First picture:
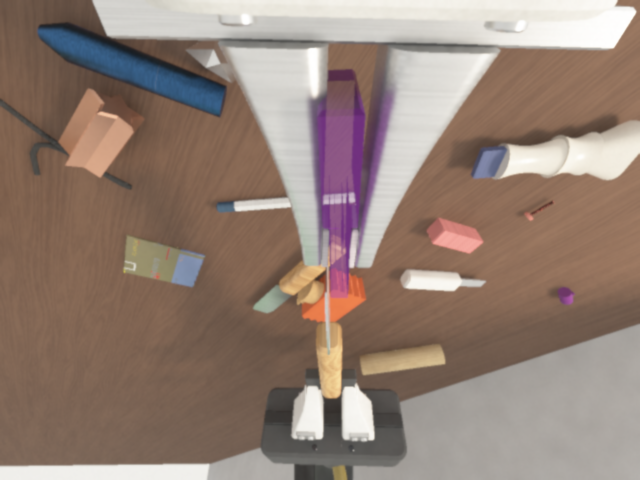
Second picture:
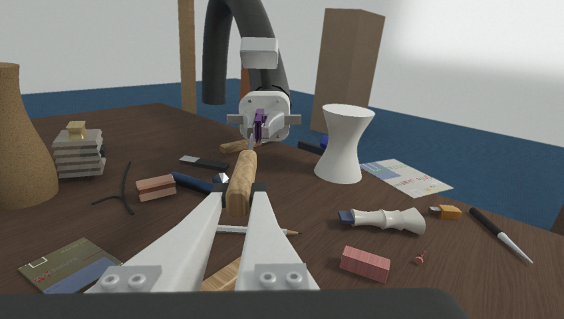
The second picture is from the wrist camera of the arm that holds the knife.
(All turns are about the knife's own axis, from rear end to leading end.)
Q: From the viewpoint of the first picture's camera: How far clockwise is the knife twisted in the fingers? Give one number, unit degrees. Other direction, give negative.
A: 0

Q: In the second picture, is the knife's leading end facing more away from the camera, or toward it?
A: Away
